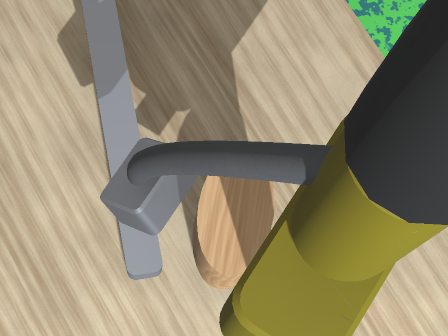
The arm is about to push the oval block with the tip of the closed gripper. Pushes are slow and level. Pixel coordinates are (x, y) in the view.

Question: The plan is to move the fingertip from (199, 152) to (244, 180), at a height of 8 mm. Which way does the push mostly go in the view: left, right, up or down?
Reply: right

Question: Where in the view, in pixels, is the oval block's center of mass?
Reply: (231, 220)

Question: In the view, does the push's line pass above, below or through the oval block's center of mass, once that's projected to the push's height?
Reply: Above it

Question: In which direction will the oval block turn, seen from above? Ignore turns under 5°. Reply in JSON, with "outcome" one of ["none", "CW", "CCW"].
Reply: {"outcome": "CW"}
